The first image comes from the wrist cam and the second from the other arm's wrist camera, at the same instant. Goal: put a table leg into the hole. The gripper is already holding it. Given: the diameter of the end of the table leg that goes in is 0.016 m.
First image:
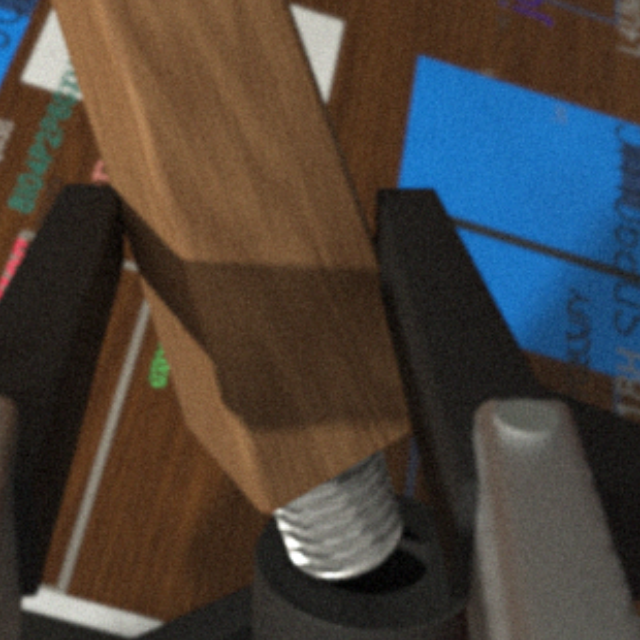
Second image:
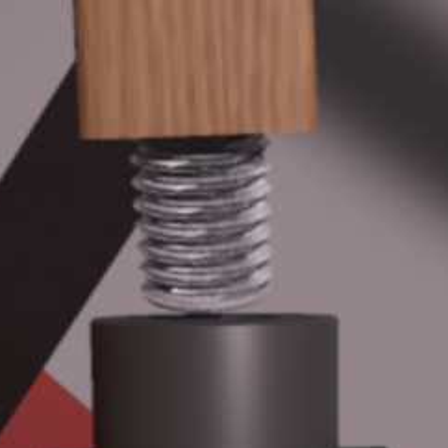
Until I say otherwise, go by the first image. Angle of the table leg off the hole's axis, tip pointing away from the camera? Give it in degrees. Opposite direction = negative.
9
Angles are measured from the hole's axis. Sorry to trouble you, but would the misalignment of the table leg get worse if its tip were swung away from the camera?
Yes
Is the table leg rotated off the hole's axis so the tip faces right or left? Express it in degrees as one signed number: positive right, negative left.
16
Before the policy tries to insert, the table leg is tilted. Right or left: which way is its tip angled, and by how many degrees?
Right, 16 degrees
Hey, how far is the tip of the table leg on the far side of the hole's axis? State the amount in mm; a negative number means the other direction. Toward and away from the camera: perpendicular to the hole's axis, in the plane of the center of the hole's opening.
-0.8
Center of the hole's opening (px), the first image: [367, 553]
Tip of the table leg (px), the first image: [346, 536]
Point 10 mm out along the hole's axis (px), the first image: [371, 490]
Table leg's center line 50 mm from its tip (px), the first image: [238, 216]
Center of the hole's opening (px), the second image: [214, 316]
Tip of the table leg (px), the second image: [206, 291]
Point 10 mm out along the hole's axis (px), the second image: [213, 233]
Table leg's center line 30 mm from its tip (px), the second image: [194, 22]
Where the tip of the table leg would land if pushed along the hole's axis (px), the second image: [206, 317]
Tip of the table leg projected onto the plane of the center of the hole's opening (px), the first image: [345, 555]
